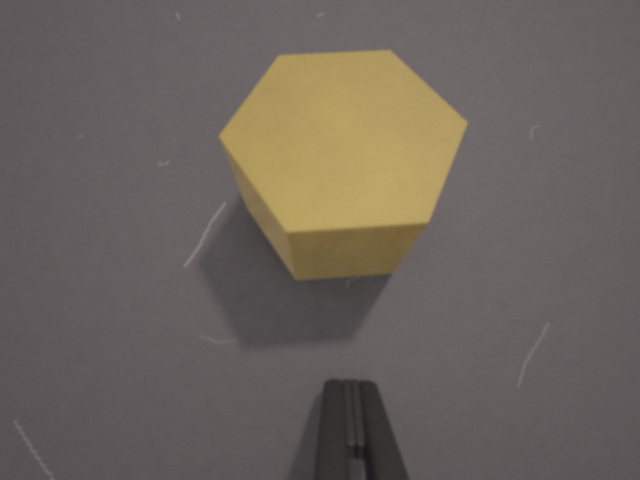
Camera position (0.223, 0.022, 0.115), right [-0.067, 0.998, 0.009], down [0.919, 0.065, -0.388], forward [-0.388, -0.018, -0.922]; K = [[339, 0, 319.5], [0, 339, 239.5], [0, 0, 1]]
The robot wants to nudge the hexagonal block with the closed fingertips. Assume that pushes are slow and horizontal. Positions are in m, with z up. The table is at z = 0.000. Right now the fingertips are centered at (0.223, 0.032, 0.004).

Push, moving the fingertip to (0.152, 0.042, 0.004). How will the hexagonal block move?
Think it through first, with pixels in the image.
The push goes from (349, 385) to (382, 184).
In the image, it goes mostly up.
The center of mass is at (340, 172). Projected to the push's height, it's at (337, 197).
The push's line passes right of the center of mass.
Pushing up, right of the center of mass, turns it counterclockwise.
Answer: It slides, and turns counterclockwise by about 30° (seen from above).
